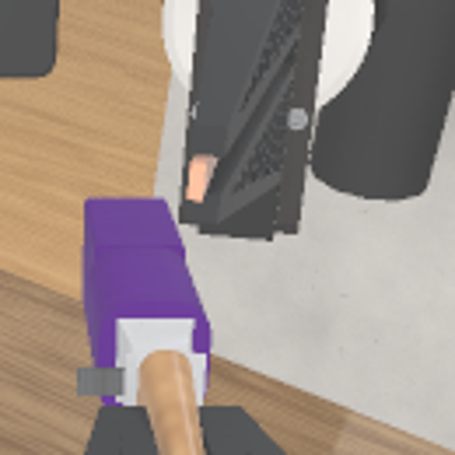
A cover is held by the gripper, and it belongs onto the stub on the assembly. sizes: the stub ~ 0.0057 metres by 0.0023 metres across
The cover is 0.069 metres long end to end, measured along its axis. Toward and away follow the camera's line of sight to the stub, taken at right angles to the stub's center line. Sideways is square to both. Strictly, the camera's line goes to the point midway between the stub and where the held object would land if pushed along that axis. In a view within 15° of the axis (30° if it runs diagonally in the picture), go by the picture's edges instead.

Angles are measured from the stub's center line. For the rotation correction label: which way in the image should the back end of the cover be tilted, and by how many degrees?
Left, 12.9°

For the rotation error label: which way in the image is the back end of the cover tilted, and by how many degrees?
Right, 12.9°

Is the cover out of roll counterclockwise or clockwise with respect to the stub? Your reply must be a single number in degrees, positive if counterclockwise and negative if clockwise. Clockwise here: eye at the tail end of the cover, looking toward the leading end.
1.9

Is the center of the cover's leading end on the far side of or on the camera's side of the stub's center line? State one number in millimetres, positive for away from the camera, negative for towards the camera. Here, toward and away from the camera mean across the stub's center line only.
5.3

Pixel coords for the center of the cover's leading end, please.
(123, 248)

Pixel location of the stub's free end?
(196, 181)

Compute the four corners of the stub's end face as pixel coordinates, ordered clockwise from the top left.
(190, 162), (206, 163), (202, 201), (187, 199)

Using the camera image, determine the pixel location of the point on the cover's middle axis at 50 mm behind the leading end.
(165, 404)

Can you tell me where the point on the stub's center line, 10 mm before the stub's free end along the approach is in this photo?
(189, 199)

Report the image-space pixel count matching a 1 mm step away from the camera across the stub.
6.6

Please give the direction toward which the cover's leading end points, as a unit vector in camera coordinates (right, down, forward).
[0.01, -0.44, 0.90]

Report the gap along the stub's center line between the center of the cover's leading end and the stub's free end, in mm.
26.1 mm

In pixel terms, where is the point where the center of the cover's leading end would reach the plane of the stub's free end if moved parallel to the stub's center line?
(148, 198)

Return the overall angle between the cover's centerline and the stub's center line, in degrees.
13.4°
